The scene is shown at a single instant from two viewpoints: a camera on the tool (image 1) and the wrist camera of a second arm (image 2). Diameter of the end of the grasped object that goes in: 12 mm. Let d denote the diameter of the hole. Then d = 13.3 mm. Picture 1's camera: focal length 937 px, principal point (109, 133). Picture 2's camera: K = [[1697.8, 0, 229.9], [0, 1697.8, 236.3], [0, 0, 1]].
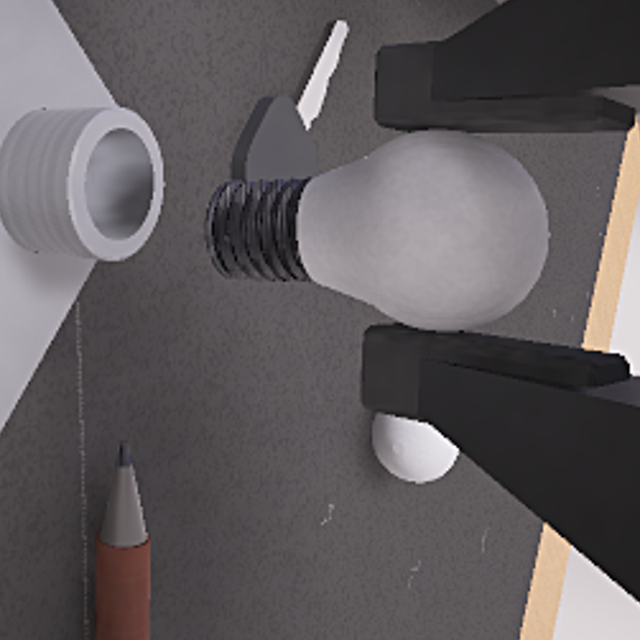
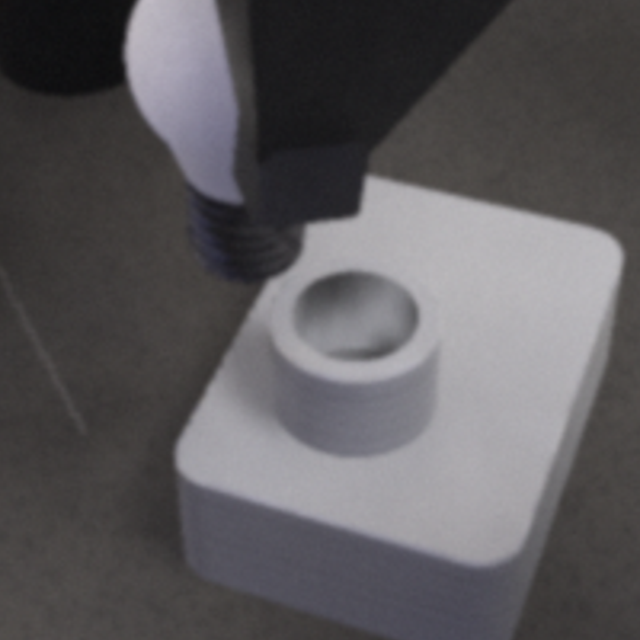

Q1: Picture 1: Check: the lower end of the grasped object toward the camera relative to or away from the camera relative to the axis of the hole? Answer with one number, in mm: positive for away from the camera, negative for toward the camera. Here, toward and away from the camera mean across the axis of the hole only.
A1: 10.0

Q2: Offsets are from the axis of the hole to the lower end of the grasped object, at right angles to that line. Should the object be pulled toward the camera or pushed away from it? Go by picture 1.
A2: pulled

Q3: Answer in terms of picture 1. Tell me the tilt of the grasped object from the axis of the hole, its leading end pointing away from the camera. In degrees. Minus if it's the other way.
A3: -0.4

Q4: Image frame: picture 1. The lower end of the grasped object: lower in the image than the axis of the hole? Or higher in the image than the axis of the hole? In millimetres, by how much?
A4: 4.6 mm lower

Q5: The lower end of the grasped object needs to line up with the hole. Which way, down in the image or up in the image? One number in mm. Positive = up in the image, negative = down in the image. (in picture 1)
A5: 4.6
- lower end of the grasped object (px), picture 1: (229, 230)
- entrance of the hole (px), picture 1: (121, 184)
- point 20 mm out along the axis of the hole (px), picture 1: (270, 191)
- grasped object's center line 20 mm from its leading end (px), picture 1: (390, 229)
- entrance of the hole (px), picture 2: (355, 315)
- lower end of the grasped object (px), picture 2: (247, 243)
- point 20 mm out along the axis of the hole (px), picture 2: (356, 168)
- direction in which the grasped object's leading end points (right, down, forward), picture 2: [0.03, 0.68, 0.73]
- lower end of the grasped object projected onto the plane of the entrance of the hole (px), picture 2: (250, 306)
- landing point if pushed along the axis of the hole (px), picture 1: (167, 225)
